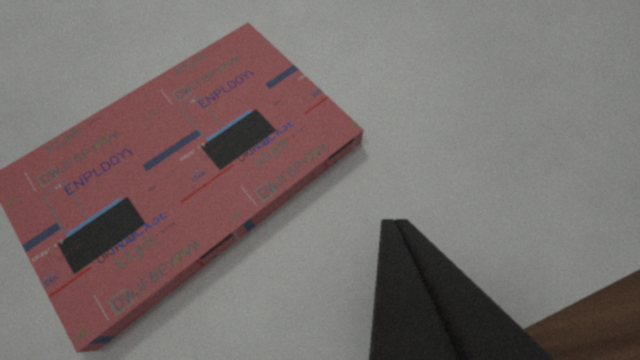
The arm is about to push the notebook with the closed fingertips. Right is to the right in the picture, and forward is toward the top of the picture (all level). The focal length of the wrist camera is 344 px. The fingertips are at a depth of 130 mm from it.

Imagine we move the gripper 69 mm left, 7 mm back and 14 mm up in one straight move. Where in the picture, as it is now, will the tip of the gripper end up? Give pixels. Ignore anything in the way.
(195, 233)

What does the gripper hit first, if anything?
Nothing
